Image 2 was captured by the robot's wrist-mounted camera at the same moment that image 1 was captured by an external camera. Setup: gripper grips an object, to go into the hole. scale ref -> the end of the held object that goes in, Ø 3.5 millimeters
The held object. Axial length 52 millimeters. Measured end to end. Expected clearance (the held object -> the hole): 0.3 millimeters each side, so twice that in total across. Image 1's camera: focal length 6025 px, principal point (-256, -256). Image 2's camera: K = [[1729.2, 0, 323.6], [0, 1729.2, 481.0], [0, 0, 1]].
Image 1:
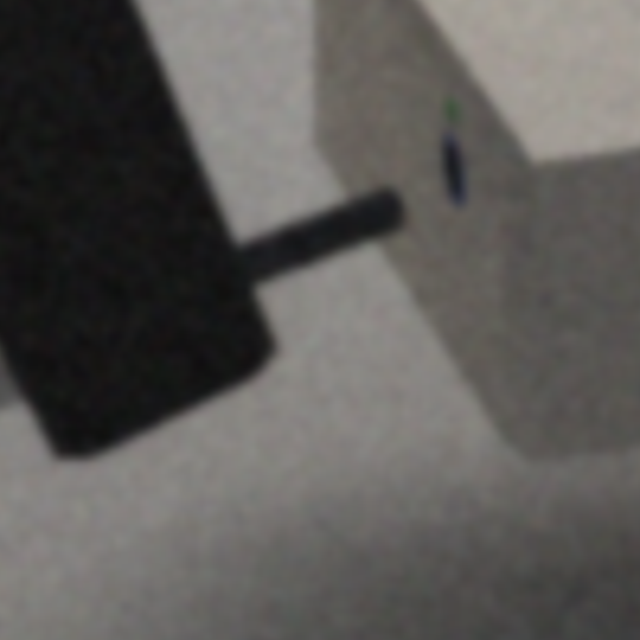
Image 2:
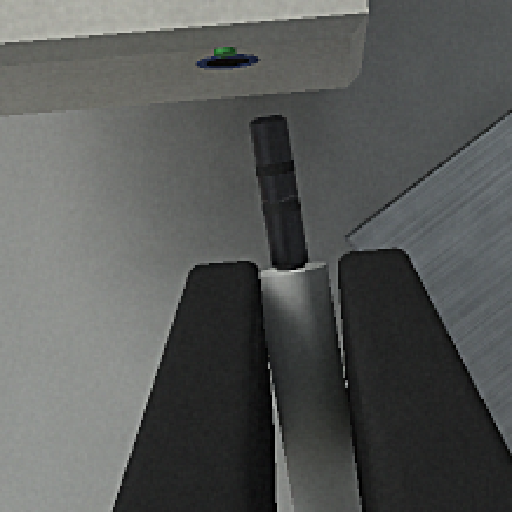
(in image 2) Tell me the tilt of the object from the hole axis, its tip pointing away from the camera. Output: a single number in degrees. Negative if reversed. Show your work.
If it were straight, the object would be seen about 80° from end-on
It's seen about 91° from end-on
Its tail end leans 91 - 80 = 11° further from the camera, so its tip points nearer to the camera
Answer: -11

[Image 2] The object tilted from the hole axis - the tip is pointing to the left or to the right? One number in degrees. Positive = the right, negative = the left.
-4

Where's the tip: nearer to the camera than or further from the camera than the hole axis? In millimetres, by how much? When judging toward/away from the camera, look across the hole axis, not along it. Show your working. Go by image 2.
Image 2: tip at (266, 116), hole at (227, 61)
Image 1: tip at (400, 205), hole at (453, 169)
Let g be the gap along the axis, d the offset away from image 2's camera, and s the offset to the right in image 2
s ≈ 3.1 mm
In image 2 it looks 5.1 mm out along the axis: 0.98 g + 0.21 d = 5.1
In image 1 it looks 2.0 mm across the axis (down is positive): 0.84 d + 0.53 s = 2.0
Solving: g = 5.1 mm, d = 0.4 mm
Answer: Further, 0.4 mm

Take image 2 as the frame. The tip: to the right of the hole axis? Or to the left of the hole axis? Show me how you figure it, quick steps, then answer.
Tip at (266, 116), hole at (227, 61)
Gap along the axis ≈ 5.1 mm
Pushed straight in, it lands at (262, 60)
Its miss has a component of 34.5 px to the right
Scale that way ≈ 11.05 px/mm
Offset = 34.5 / 11.05 = 3.1 mm
Answer: Right
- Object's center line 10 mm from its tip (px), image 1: (273, 254)
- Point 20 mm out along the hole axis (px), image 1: (189, 208)
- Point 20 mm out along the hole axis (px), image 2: (246, 282)
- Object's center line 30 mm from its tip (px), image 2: (317, 436)
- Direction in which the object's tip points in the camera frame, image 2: [-0.15, -0.96, -0.23]
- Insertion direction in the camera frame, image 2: [-0.08, -1.00, -0.03]
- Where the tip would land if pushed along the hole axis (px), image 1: (467, 194)
